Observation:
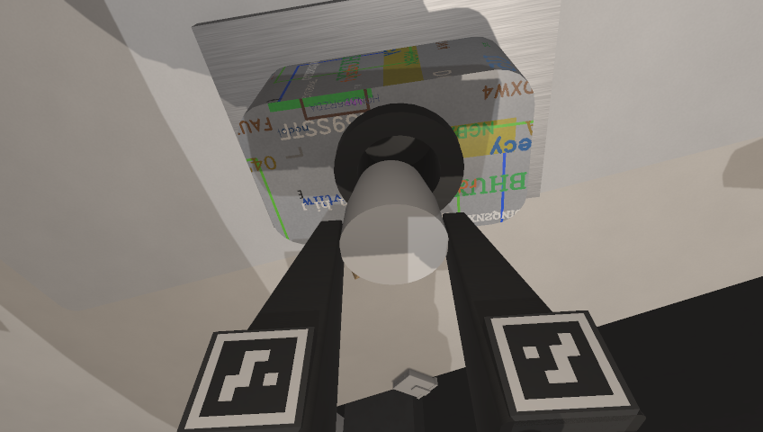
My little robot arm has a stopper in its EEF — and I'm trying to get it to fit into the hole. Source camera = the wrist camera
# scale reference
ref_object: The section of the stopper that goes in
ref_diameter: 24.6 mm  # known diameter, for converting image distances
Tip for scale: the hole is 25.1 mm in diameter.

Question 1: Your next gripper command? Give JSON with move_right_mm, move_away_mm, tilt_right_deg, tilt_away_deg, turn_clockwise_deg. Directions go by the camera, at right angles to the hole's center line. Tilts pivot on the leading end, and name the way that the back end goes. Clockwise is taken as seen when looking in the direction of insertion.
{"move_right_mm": 2.6, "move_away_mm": -0.7, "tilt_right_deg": -2, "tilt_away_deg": -1, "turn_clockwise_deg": 0}
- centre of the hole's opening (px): [398, 173]
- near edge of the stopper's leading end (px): [389, 160]
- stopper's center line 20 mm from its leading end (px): [393, 235]
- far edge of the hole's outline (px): [399, 207]
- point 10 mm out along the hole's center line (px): [399, 192]
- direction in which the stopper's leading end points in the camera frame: [-0.02, -0.63, 0.78]
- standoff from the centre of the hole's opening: 7 mm
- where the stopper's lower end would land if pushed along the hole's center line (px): [390, 176]
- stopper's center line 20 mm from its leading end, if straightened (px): [391, 234]
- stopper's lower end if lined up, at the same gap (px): [399, 186]
